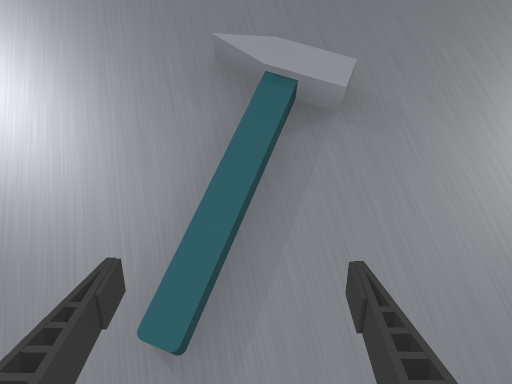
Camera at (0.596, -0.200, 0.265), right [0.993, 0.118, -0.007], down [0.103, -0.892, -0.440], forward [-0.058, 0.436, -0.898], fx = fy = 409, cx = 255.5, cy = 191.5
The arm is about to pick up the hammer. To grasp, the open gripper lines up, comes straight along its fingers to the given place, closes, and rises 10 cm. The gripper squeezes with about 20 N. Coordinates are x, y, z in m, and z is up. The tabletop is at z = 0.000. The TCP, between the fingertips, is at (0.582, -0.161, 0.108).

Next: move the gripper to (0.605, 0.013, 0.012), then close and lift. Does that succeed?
No
